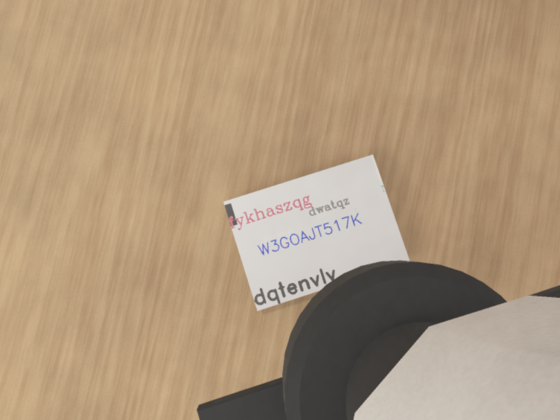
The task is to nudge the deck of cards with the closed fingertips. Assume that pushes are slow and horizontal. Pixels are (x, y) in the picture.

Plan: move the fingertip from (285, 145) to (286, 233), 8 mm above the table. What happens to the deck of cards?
It slides, and turns counterclockwise by about 20° (seen from above).
